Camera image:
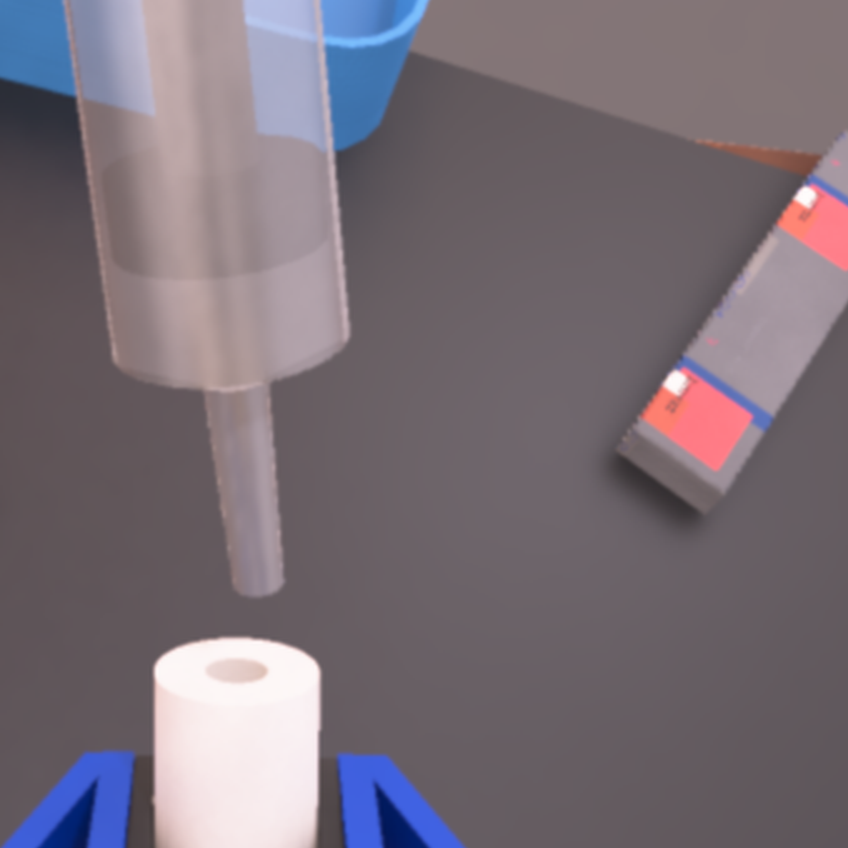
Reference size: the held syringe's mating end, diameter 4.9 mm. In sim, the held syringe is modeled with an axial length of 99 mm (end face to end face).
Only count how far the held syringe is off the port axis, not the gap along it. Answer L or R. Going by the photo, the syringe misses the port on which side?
R

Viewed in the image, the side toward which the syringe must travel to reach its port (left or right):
Left

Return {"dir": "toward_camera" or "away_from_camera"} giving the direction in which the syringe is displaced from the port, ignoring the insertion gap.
{"dir": "toward_camera"}

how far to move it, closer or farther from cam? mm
farther, 3.6 mm

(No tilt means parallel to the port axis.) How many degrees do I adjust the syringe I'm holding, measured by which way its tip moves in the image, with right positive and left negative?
-6°

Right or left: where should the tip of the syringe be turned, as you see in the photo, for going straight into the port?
left

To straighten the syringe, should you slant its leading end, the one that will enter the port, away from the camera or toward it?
toward

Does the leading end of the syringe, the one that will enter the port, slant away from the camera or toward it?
away

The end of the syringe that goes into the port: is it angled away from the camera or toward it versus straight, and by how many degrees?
Away from the camera, 10°
